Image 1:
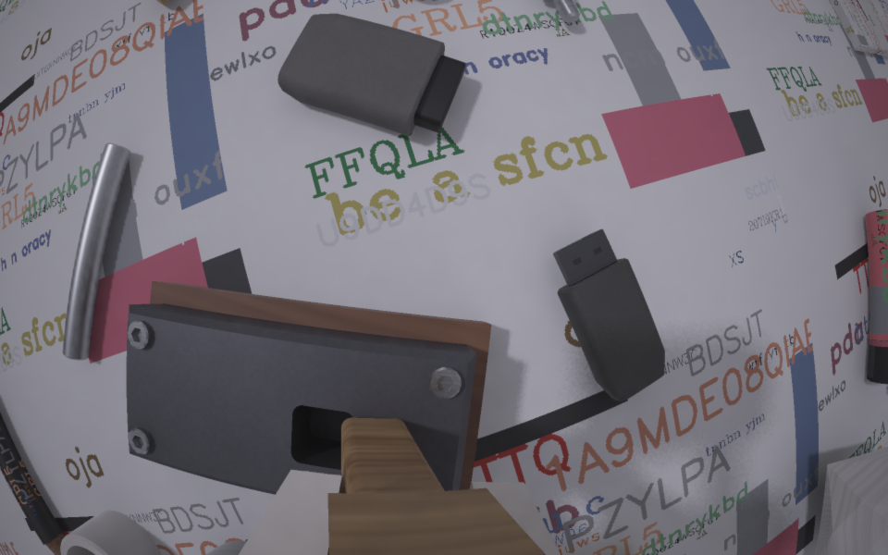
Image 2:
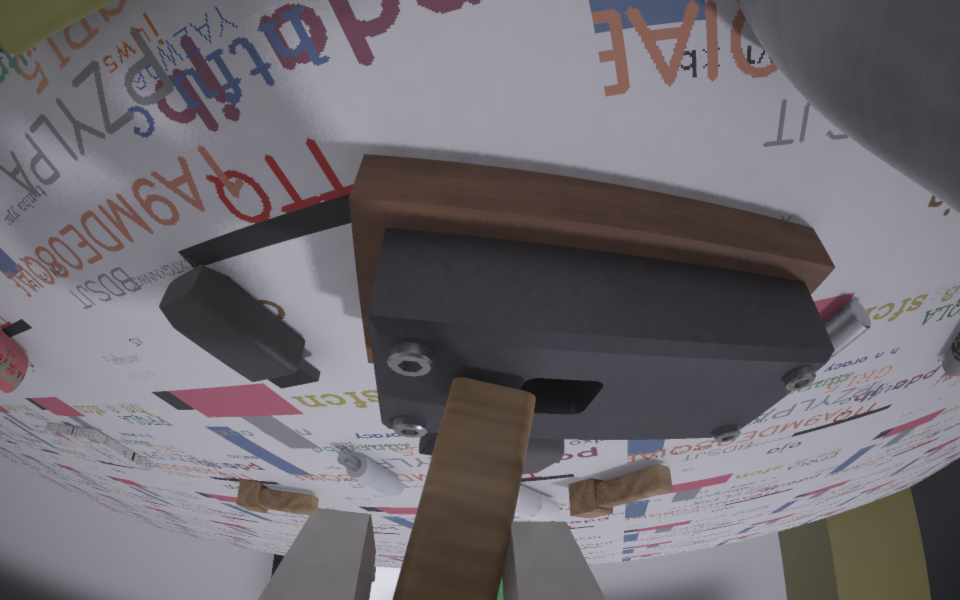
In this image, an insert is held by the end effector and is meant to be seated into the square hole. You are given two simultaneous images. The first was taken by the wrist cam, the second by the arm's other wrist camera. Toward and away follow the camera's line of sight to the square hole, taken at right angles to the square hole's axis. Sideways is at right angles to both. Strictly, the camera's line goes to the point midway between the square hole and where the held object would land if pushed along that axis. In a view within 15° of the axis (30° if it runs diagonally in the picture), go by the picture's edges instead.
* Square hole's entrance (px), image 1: [321, 438]
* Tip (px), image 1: [373, 448]
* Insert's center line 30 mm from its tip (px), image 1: [399, 533]
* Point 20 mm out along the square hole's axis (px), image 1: [293, 482]
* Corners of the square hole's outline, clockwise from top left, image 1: [292, 403], [355, 413], [351, 471], [290, 461]
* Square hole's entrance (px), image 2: [556, 397]
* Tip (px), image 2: [490, 402]
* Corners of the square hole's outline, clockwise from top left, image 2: [526, 377], [607, 381], [580, 414], [509, 411]
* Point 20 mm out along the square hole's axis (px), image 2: [564, 530]
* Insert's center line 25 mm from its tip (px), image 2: [450, 573]
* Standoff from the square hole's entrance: 1.3 mm
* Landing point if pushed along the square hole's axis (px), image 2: [491, 394]
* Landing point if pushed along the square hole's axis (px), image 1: [373, 445]
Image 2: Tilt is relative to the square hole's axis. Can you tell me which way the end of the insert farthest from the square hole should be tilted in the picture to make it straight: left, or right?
Right
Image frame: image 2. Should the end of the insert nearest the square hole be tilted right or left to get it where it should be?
left
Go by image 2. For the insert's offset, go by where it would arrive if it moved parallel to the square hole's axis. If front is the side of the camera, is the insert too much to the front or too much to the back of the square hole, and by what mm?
Too much to the front, 2.3 mm.
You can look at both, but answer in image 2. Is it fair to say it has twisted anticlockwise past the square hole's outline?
Yes
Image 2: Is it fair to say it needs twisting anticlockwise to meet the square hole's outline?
No
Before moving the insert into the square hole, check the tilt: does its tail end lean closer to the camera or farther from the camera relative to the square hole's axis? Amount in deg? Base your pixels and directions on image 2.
Closer, 2°
